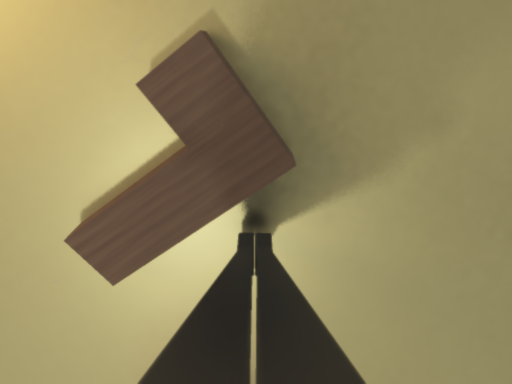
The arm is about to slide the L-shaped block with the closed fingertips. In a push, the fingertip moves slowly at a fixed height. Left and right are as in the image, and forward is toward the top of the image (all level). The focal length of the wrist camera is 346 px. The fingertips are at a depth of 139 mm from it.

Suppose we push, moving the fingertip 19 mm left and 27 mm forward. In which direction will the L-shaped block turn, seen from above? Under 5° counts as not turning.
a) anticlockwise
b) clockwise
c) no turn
a
